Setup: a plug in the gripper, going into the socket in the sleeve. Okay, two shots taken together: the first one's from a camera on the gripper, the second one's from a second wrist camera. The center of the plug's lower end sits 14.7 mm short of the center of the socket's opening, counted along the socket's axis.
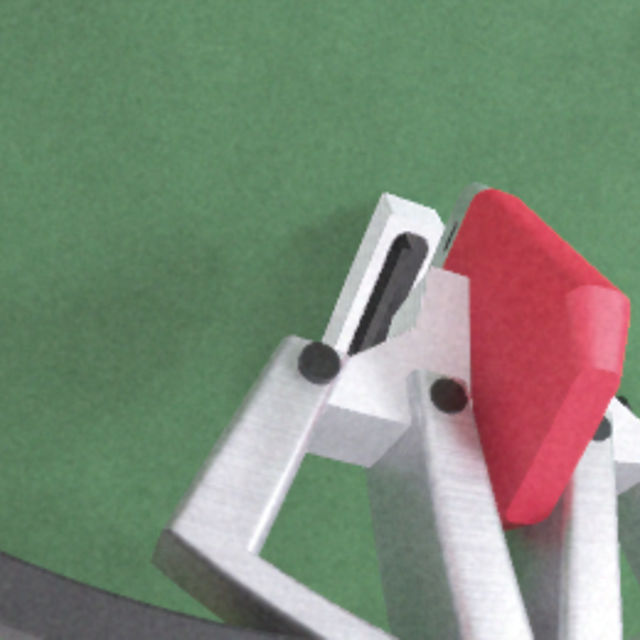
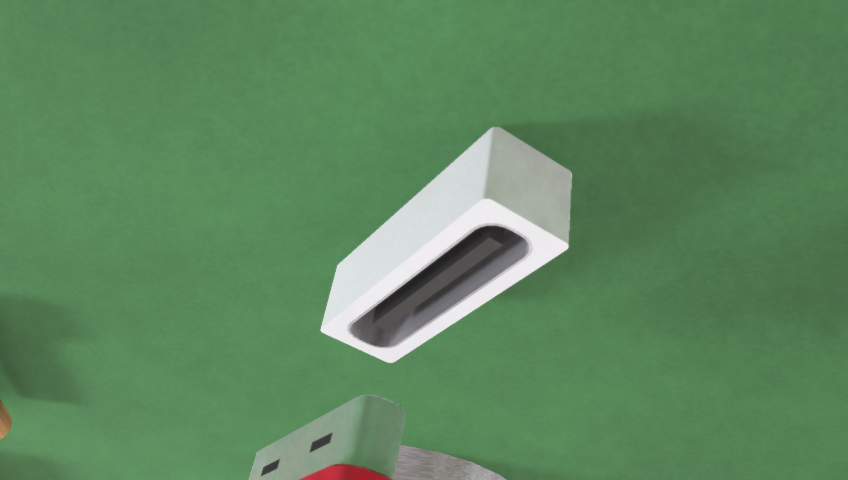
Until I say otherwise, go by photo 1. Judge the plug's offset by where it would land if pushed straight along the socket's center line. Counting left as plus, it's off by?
-13.0 mm

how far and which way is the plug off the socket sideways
13.0 mm right

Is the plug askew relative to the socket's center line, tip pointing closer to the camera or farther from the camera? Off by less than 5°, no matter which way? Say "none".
none

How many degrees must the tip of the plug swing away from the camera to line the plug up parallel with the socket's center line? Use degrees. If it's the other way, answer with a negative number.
-2

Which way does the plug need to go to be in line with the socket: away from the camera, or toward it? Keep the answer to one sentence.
It needs to go away from the camera.

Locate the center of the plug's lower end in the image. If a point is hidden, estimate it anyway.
(445, 270)

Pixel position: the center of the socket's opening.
(383, 308)

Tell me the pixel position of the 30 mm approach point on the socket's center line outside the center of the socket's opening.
(413, 402)

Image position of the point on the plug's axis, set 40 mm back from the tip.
(529, 403)

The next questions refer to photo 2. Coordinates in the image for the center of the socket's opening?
(431, 293)

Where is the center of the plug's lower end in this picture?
(325, 434)

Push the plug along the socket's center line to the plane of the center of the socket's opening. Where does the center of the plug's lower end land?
(348, 336)

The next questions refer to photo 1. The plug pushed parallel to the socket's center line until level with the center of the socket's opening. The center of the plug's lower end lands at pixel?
(428, 235)

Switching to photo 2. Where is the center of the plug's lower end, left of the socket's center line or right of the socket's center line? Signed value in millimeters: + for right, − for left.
-9.6

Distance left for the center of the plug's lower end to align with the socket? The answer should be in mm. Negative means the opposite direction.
-9.6
